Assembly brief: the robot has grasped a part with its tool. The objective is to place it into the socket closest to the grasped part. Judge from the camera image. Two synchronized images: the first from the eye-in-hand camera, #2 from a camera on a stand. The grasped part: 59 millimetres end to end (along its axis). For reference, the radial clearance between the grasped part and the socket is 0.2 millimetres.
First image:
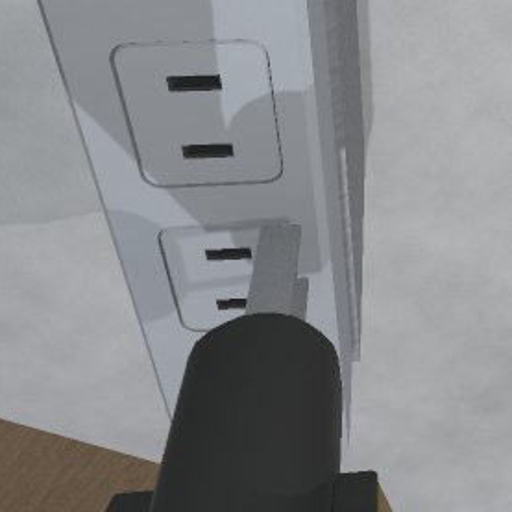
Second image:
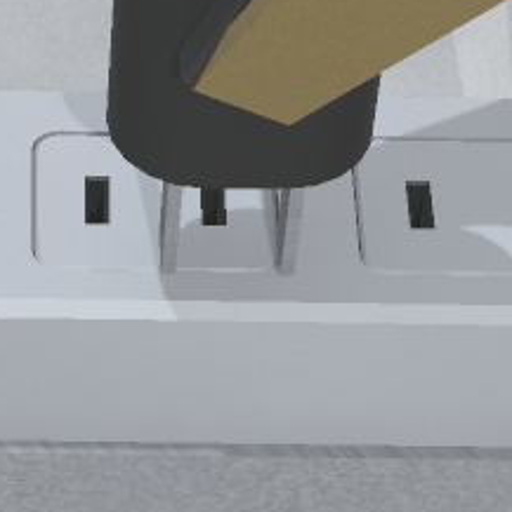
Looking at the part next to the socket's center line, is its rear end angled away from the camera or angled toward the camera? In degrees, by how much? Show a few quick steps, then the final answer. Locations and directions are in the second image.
Tip at (226, 256)
10 mm back along its center line: (232, 190)
If it were straight, that would be at (232, 189)
The difference has a component of 0.6 px toward the camera
At about 6.64 px/mm, that's 0.6 / 6.64 = 0.1 mm
Its rear end leans asin(0.1 / 10) = 1° that way, so its tip points away from the camera
=> Toward, 1 degree

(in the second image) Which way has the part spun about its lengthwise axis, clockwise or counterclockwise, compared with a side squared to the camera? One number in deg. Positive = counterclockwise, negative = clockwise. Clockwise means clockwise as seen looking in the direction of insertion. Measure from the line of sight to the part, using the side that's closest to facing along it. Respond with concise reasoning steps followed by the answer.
Across its tip, its midline runs from (159, 255) to (291, 256)
Square to the camera, that would run from (160, 250) to (291, 262)
So it's rolled about 7° counterclockwise
=> 7

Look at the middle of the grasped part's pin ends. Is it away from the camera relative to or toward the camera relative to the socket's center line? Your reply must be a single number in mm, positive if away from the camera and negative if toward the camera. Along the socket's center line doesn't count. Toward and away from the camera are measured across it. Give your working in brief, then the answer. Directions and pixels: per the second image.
The second image: tip at (226, 256), socket at (155, 200)
The first image: tip at (285, 254), socket at (233, 279)
Let g be the gap along the axis, d the offset away from the second image's camera, and s the offset to the right in the second image
s ≈ 8.1 mm
In the second image it looks -5.5 mm out along the axis: 0.71 g + 0.7 d - 0.01 s = -5.5
In the first image it looks 7.4 mm across the axis (right is positive): -0.98 d - 0.19 s = 7.4
Solving: g = 1.4 mm, d = -9.1 mm
=> -9.1

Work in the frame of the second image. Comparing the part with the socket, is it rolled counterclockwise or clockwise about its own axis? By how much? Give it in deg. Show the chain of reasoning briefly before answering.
Across its tip, its midline runs from (159, 255) to (291, 256)
Matched to the socket, that would run from (159, 255) to (292, 257)
So it's rolled about 1° counterclockwise
=> Counterclockwise, 1 degree

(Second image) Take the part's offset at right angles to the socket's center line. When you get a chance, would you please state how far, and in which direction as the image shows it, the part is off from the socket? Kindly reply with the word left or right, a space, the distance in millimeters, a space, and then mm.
right 8.1 mm

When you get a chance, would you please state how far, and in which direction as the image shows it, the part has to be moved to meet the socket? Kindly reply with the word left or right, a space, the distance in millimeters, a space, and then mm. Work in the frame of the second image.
left 8.1 mm

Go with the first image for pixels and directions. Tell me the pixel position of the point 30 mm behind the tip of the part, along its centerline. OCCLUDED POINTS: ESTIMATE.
(256, 466)

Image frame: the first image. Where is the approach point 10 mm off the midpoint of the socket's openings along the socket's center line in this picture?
(220, 337)

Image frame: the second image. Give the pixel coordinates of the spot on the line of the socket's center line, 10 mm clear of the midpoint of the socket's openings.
(159, 134)

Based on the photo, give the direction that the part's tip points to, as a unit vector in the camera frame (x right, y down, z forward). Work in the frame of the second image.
[-0.03, 0.64, 0.77]

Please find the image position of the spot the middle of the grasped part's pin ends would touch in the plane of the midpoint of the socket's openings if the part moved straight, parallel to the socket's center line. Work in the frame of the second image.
(225, 265)

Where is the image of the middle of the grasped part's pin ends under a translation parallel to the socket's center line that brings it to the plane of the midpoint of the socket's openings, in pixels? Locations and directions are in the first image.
(286, 247)

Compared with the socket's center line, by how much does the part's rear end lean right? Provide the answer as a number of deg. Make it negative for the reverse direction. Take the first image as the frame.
0

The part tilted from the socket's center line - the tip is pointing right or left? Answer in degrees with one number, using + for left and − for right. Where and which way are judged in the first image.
0
